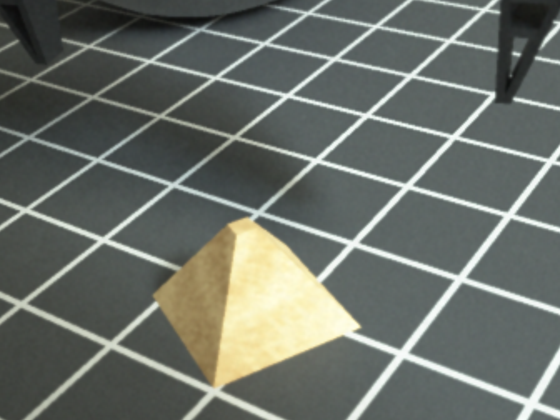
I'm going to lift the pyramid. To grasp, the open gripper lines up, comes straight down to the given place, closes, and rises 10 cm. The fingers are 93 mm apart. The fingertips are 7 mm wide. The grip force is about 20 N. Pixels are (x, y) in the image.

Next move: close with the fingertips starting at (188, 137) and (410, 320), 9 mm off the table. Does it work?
No
